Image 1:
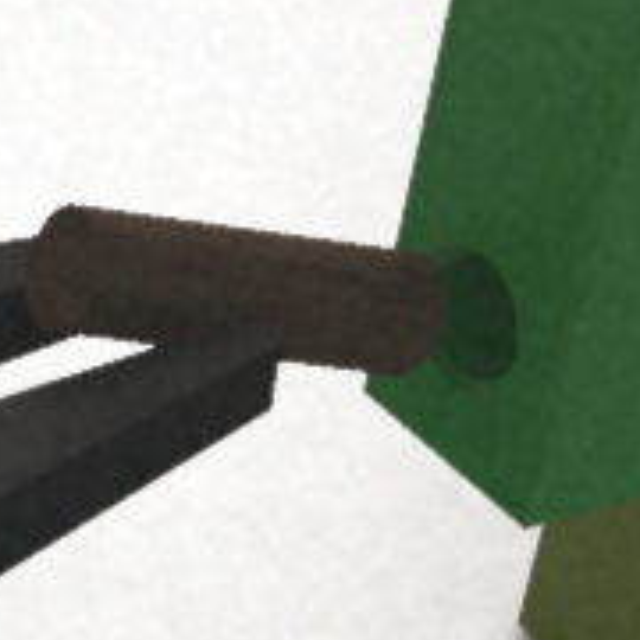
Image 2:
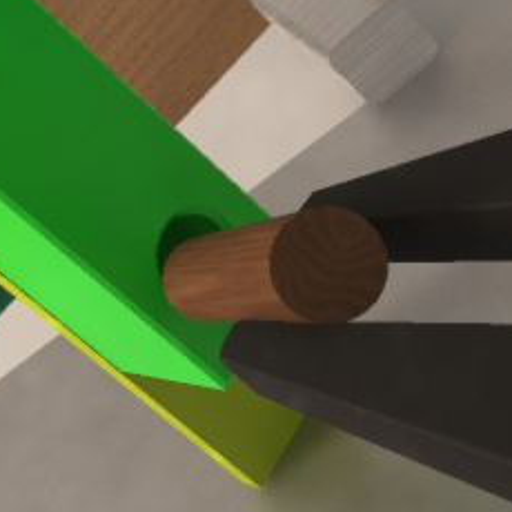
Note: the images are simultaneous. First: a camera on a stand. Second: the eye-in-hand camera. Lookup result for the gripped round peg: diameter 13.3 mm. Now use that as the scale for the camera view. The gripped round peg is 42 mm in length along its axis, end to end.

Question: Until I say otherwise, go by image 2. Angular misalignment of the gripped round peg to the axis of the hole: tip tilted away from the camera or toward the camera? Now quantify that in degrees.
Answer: away, 18 deg
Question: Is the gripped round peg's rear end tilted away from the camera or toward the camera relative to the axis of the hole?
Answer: toward
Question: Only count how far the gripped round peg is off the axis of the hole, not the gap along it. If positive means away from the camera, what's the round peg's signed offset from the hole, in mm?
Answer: -2.2 mm
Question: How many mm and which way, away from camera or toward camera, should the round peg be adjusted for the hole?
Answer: 2.2 mm away from the camera.
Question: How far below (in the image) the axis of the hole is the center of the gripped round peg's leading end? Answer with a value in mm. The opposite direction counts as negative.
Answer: 3.7
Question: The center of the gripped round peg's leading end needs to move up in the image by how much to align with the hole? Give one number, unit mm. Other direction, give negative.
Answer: 3.7
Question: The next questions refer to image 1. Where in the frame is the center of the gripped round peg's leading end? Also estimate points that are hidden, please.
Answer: (404, 313)
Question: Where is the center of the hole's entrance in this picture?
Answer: (467, 320)
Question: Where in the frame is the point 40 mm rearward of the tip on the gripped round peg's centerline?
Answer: (81, 270)
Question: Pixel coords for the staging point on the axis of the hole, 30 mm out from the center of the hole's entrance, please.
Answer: (226, 382)
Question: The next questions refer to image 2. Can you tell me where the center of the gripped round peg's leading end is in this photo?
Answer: (205, 278)
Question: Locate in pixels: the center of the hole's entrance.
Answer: (198, 255)
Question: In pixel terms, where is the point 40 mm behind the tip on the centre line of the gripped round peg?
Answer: (319, 266)
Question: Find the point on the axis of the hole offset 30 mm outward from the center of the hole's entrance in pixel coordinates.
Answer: (340, 252)
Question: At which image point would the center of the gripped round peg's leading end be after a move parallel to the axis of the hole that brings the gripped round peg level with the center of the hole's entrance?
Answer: (187, 278)
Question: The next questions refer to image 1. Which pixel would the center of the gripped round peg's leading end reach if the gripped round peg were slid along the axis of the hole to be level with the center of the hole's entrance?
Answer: (441, 304)
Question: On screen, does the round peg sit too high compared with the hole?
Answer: Yes
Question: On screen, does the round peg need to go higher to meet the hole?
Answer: No
